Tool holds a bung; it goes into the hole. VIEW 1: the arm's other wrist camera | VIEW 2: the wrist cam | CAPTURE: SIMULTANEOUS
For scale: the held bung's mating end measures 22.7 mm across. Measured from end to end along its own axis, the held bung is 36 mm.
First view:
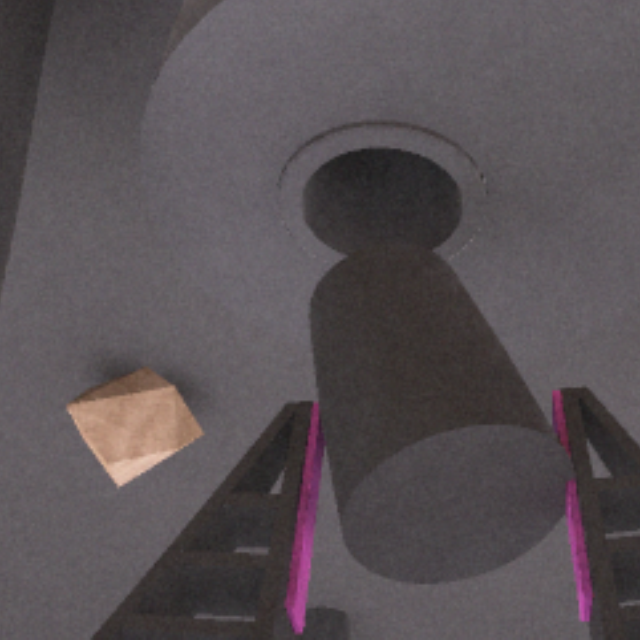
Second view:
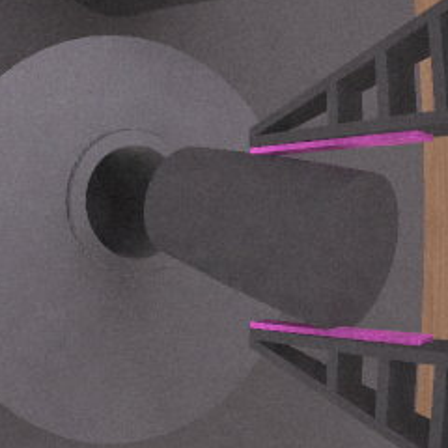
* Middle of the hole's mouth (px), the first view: (381,208)
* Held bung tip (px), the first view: (385,308)
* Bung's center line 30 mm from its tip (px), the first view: (446,471)
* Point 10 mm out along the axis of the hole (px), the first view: (380,260)
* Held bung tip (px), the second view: (186,202)
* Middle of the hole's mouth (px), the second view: (137,201)
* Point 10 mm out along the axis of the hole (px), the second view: (163,199)
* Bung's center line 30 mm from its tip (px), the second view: (326,244)
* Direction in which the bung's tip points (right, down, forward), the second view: [-0.62, -0.24, 0.75]
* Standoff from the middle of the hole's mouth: 18.3 mm
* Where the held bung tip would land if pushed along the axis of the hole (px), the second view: (137,206)
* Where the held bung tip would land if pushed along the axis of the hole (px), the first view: (388,208)

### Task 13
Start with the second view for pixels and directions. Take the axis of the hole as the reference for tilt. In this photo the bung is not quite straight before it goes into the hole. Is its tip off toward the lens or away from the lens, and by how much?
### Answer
Toward the lens, 11°

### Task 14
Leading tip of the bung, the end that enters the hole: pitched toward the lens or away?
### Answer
Toward the lens

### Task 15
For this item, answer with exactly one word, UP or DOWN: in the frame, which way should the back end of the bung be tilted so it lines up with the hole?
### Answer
UP

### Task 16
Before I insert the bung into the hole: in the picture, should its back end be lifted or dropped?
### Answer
Lifted

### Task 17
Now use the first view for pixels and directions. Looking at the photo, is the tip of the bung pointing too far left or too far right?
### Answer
It's pointing too far left.
